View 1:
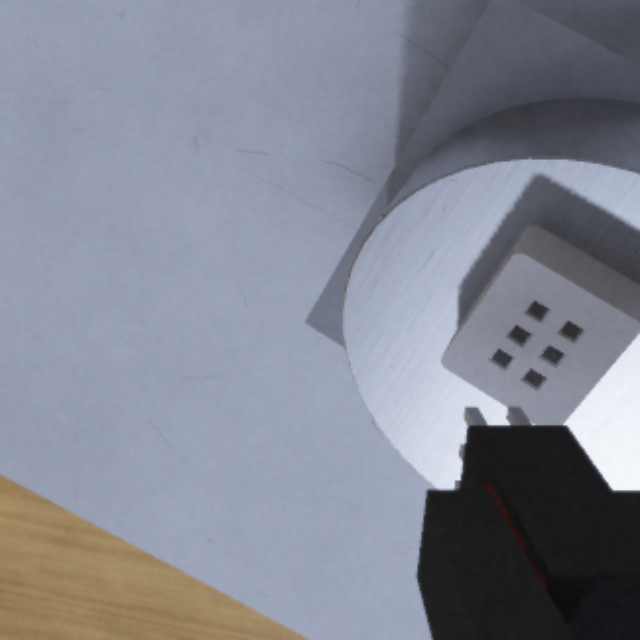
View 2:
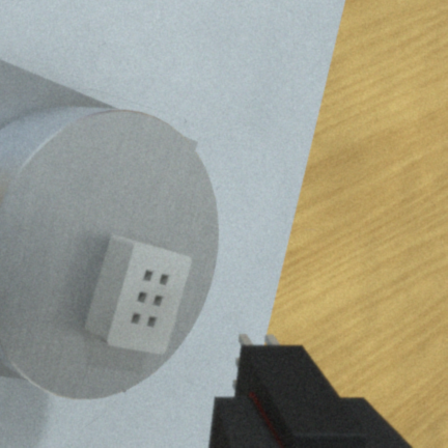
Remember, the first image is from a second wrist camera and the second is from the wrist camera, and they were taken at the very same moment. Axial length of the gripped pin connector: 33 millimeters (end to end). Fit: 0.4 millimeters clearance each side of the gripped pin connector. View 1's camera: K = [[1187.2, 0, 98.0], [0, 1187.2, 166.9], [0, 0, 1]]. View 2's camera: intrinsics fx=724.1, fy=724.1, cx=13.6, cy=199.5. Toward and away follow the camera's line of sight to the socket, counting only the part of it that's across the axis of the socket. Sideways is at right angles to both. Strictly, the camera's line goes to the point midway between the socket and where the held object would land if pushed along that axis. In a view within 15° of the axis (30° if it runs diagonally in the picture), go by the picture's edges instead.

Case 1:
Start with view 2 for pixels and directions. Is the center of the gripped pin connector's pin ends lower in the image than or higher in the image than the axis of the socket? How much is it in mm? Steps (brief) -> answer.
Tip at (252, 360), socket at (150, 299)
Gap along the axis ≈ 29.7 mm
Pushed straight in, it lands at (149, 317)
Its miss has a component of 16.8 px down in the image
Scale that way ≈ 4.38 px/mm
Offset = 16.8 / 4.38 = 3.8 mm
Answer: 3.8 mm lower
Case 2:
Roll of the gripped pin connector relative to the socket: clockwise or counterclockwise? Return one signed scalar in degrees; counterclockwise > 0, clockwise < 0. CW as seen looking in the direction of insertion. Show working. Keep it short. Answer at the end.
Across its tip, its midline runs from (235, 360) to (269, 360)
Matched to the socket, that would run from (237, 355) to (267, 366)
So it's rolled about 21° counterclockwise
Answer: 21
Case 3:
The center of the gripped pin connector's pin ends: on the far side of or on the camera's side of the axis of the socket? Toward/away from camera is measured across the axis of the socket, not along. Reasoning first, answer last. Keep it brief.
View 2: tip at (252, 360), socket at (150, 299)
View 1: tip at (486, 449), socket at (535, 345)
Let g be the gap along the axis, d the offset away from view 2's camera, and s the offset downward in view 2
s ≈ 3.8 mm
In view 2 it looks 22.2 mm out along the axis: 0.71 g + 0.71 d - 0.01 s = 22.2
In view 1 it looks -0.4 mm across the axis (right is positive): -0.95 d + 0.3 s = -0.4
Solving: g = 29.7 mm, d = 1.6 mm
Answer: Far side
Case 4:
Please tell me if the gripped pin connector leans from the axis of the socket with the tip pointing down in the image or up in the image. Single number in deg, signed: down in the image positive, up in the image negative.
-22
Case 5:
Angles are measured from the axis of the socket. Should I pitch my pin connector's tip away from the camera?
No.
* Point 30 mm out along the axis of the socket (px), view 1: (479, 476)
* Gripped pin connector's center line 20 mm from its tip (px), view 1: (547, 557)
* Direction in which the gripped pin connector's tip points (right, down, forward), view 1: [-0.01, -0.33, 0.94]
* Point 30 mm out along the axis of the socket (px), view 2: (255, 340)
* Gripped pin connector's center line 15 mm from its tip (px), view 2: (279, 406)
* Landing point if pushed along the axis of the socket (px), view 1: (542, 322)
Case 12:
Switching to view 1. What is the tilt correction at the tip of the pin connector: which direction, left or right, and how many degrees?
Right, 28°
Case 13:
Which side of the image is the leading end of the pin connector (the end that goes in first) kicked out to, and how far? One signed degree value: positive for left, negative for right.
28°
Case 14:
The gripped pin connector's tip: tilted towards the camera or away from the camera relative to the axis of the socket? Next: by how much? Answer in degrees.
16° away
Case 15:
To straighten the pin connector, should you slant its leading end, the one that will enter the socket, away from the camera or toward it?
toward
